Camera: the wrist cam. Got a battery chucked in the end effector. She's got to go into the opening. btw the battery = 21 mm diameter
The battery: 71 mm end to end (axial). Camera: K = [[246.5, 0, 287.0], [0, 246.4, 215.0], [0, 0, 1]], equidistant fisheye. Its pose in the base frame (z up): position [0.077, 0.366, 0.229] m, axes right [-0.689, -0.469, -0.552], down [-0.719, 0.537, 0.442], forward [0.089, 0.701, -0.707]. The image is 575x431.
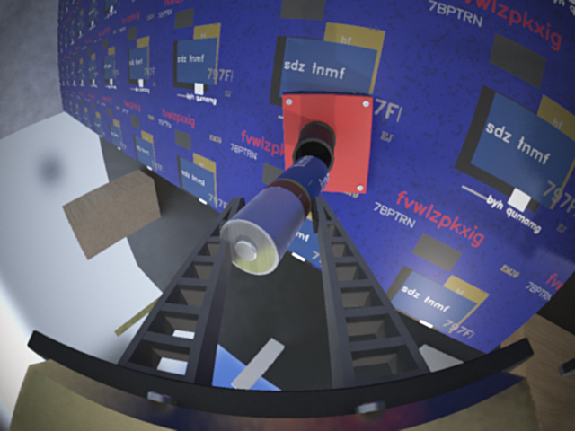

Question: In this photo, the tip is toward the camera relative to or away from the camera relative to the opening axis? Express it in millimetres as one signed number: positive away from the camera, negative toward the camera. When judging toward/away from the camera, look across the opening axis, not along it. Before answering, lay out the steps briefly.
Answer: Tip at [310, 174], opening at [313, 158]
Gap along the axis ≈ 16.0 mm
Pushed straight in, it lands at [312, 164]
Its miss has a component of 6.1 px away from the camera
Scale that way ≈ 1.57 px/mm
Offset = 6.1 / 1.57 = 3.9 mm
=> 3.9
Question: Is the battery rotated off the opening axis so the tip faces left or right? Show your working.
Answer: Tip at [310, 174]
50 mm back along its center line: [272, 218]
If it were straight, that would be at [299, 224]
The difference has a component of 27.3 px left
At about 2.71 px/mm, that's 27.3 / 2.71 = 10.1 mm
Its back end leans asin(10.1 / 50) = 12° that way, so its tip points right
=> Right
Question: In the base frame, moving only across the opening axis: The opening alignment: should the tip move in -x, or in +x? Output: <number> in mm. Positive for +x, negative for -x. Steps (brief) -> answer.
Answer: Move right ≈ -0.4 mm, along [-0.84, -0.37, -0.40]
Move away from the camera ≈ -3.9 mm, along [-0.44, 0.89, 0.08]
x: -0.4 × -0.84 + -3.9 × -0.44 = 2.1 mm
=> 2.1
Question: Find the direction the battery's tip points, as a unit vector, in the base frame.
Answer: [0.16, 0.15, -0.98]
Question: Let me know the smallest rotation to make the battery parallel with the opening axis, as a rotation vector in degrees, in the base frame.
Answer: [6, -10, 0]
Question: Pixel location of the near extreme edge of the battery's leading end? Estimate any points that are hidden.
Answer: [314, 156]
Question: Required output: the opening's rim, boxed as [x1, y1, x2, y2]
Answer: [295, 141, 331, 175]
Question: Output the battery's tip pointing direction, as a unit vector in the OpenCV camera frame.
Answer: [0.36, -0.47, 0.81]
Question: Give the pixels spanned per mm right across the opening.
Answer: 1.7
